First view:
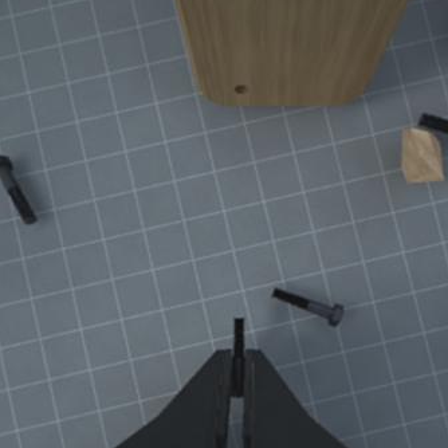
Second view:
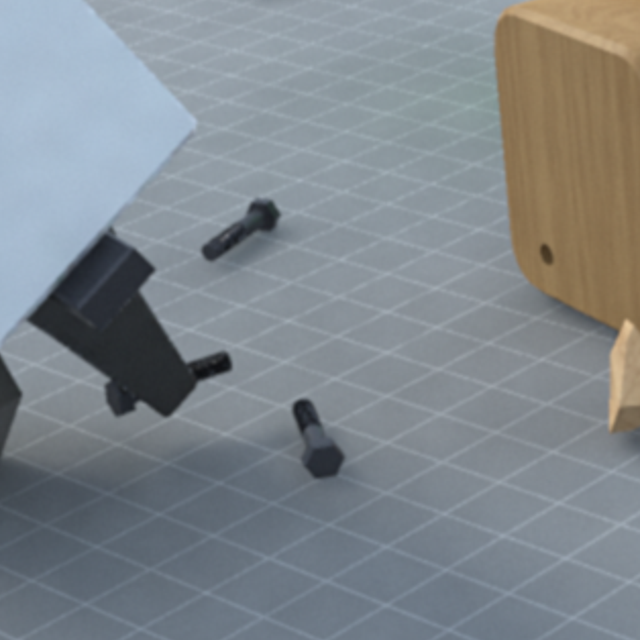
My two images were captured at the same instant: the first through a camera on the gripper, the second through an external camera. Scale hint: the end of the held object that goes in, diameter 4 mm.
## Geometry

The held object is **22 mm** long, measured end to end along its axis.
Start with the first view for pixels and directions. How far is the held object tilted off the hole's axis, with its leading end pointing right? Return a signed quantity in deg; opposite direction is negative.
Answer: 0
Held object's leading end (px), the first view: (239, 318)
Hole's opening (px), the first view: (241, 89)
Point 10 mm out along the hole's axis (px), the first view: (241, 123)
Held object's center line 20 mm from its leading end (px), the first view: (238, 388)
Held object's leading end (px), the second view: (227, 360)
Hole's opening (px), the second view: (546, 254)
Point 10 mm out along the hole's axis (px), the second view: (502, 269)
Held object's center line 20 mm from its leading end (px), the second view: (124, 395)
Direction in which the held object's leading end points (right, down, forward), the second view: [0.81, -0.27, 0.52]
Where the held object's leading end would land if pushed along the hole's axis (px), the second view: (544, 254)
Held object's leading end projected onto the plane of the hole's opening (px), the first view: (239, 89)
